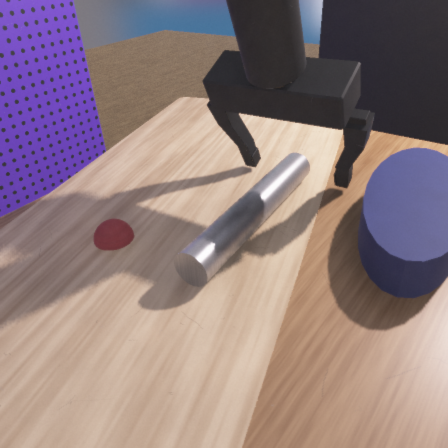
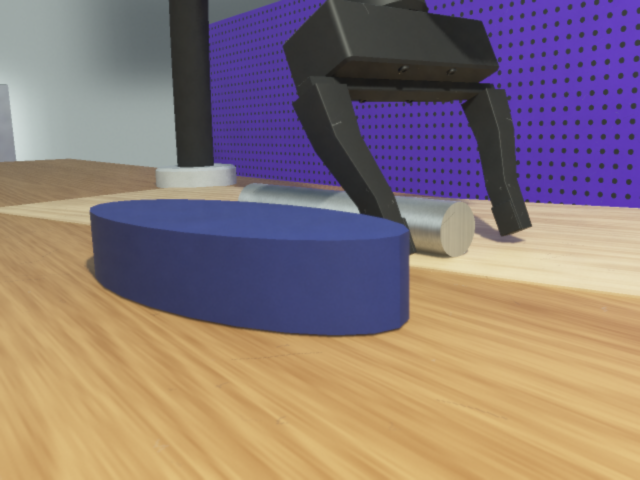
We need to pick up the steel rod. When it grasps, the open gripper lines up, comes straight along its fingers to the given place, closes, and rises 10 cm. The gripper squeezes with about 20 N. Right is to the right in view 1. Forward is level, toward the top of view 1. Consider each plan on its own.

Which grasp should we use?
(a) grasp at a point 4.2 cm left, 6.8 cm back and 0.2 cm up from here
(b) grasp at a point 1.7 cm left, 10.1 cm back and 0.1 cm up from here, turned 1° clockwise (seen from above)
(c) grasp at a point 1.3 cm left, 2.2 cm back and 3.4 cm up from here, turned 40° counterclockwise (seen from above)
(a)

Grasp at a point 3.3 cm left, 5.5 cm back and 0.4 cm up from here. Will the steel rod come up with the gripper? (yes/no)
yes

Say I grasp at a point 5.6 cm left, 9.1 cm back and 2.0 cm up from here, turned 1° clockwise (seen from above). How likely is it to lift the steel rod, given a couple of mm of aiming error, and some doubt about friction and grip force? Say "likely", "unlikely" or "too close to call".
unlikely
